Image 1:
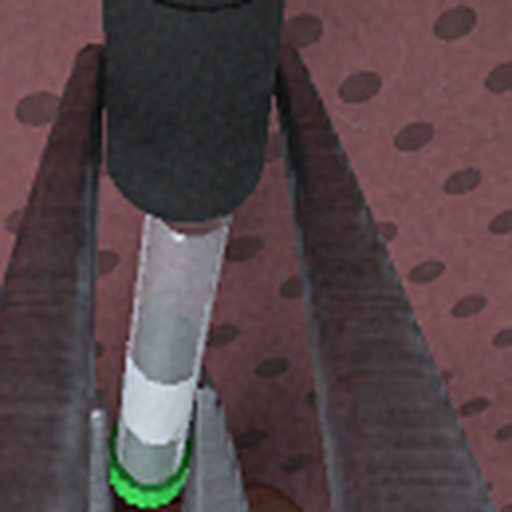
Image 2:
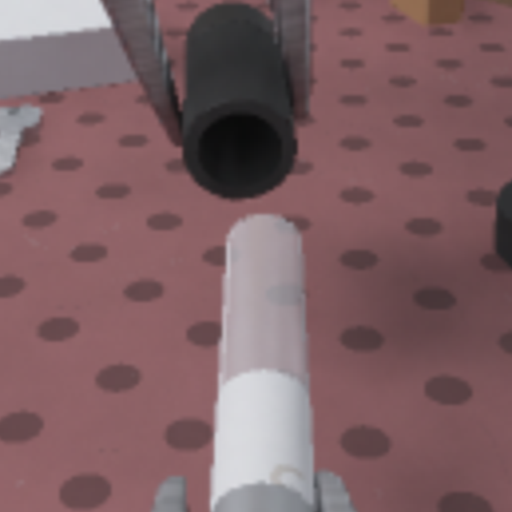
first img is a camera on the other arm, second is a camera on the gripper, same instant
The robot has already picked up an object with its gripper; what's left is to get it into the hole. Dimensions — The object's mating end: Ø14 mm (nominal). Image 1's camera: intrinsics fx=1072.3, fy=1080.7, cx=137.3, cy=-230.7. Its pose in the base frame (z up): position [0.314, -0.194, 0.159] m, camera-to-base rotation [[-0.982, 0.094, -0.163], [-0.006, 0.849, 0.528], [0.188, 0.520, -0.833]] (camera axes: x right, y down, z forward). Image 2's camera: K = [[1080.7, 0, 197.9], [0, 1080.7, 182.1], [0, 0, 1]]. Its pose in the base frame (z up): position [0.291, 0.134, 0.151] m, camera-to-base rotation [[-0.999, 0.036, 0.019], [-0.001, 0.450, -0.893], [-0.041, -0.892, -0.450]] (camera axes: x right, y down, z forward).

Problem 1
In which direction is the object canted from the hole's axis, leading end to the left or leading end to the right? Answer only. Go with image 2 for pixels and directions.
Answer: right
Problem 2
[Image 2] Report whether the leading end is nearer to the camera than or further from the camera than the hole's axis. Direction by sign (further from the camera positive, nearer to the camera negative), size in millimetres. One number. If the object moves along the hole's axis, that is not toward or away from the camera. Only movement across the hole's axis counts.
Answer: +7.3
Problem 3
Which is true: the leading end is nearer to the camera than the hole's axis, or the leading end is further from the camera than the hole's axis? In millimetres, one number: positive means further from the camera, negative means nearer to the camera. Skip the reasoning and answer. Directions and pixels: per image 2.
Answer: +7.3
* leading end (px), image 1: [190, 200]
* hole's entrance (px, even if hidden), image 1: [183, 150]
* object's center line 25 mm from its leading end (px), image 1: [176, 286]
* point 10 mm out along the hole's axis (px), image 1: [181, 192]
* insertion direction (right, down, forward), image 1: [0.02, -0.82, -0.57]
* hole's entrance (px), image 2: [239, 151]
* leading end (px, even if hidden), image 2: [264, 243]
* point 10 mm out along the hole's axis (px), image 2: [241, 175]
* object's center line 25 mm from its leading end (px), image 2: [264, 324]
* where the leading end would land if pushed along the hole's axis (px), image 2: [258, 180]
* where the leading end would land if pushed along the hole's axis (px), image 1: [196, 107]
